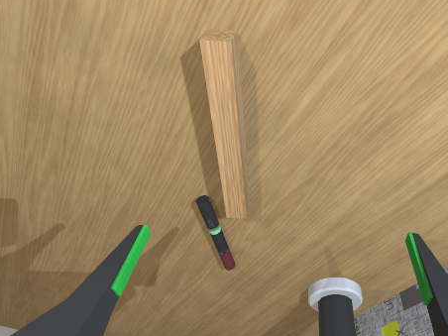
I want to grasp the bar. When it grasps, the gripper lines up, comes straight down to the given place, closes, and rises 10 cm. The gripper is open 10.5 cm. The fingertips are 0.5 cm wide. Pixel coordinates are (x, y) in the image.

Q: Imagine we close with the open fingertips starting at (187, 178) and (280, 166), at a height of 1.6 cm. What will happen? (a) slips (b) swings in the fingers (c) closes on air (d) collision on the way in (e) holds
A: e
